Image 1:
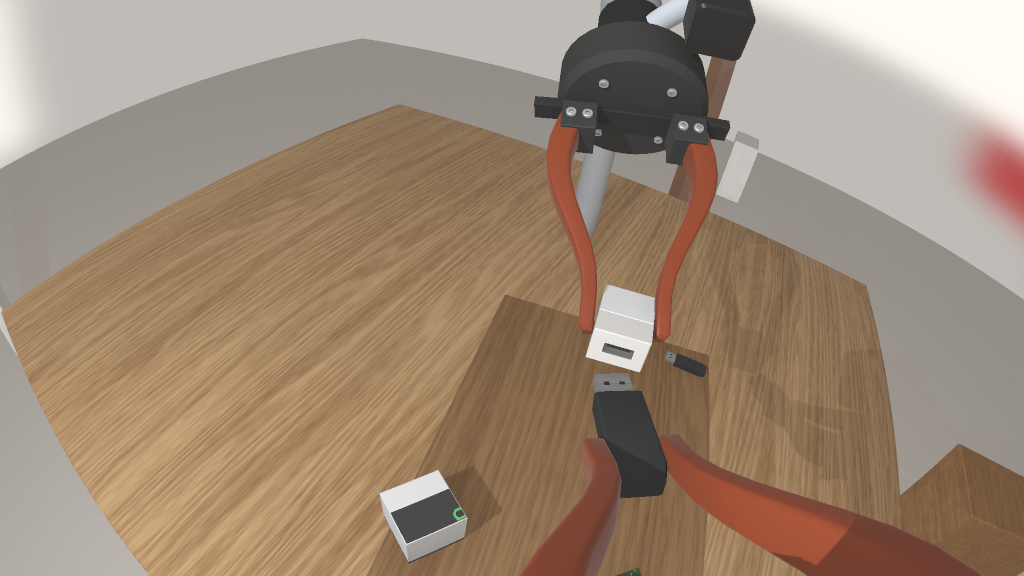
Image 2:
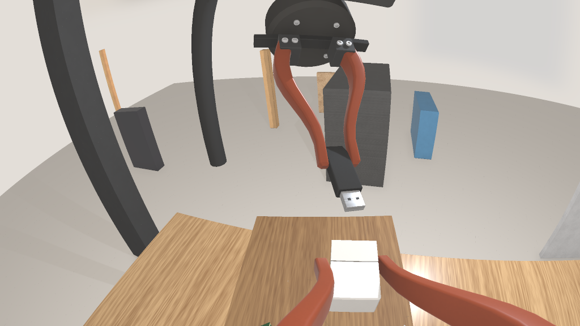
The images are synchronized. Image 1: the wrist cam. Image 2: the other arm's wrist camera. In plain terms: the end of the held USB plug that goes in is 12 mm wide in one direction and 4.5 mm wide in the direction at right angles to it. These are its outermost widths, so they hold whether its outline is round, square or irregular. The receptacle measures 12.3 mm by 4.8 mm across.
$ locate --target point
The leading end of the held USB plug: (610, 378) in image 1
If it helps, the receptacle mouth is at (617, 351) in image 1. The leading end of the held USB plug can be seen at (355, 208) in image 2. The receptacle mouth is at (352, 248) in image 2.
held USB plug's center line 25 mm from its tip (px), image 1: (624, 426)
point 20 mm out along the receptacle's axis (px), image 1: (611, 385)
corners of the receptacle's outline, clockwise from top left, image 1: (604, 342), (634, 351), (631, 359), (601, 351)
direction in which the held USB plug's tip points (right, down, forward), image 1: [0.00, -0.43, 0.91]
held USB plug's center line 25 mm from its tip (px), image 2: (343, 177)
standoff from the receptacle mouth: 23.6 mm
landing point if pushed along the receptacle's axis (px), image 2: (356, 241)
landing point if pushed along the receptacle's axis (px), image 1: (618, 337)

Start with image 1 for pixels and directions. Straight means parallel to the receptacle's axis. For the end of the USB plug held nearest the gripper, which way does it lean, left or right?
right

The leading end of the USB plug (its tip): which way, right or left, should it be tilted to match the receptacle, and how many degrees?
Right, 17°

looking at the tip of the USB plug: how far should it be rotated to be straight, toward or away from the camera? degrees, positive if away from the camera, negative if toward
-8°

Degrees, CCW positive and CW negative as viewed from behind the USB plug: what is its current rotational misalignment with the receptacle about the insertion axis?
8°

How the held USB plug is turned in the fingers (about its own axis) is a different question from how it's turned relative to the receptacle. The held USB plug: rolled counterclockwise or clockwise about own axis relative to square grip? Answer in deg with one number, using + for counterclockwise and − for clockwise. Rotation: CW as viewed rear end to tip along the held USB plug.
0

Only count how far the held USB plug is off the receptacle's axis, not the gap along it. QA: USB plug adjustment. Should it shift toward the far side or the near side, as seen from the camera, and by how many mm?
Far side, 6.8 mm

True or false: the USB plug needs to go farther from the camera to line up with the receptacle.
True

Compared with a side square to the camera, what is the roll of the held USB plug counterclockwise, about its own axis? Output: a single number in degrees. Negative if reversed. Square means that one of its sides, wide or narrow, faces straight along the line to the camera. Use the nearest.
-20

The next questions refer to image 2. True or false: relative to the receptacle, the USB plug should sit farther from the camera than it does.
True
